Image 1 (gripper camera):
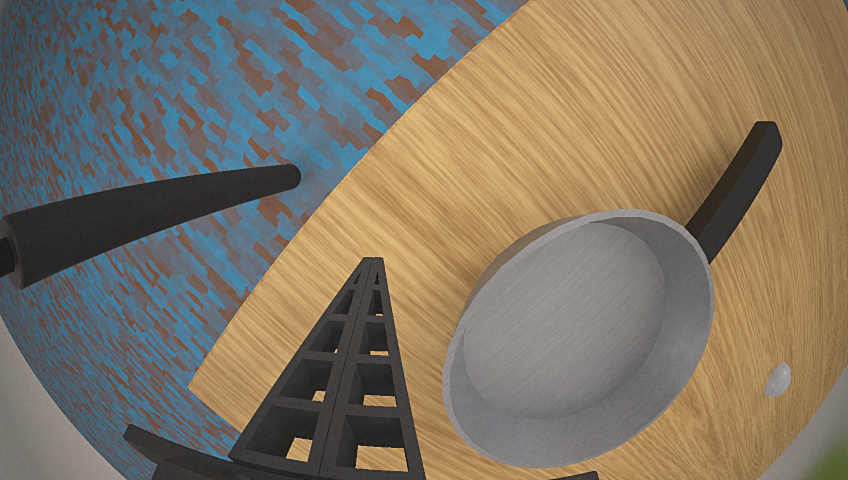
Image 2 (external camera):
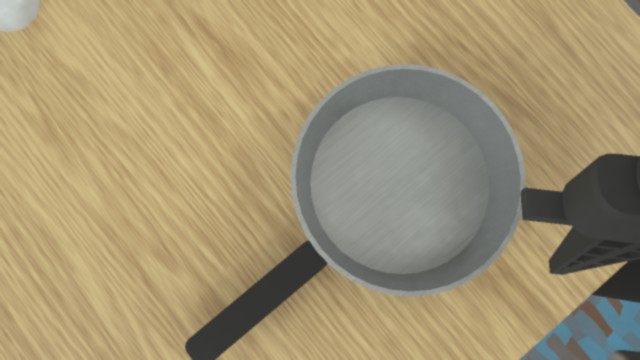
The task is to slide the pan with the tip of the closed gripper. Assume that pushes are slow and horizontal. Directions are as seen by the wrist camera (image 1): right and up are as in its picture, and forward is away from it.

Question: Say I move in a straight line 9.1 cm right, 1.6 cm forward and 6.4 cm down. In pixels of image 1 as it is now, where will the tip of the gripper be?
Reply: (548, 376)

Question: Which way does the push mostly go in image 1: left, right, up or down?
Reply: right

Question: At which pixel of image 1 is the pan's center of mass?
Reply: (591, 334)

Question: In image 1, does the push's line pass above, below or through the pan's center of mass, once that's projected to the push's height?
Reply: Below it

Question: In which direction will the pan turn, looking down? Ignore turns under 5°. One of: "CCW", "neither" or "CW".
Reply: CCW
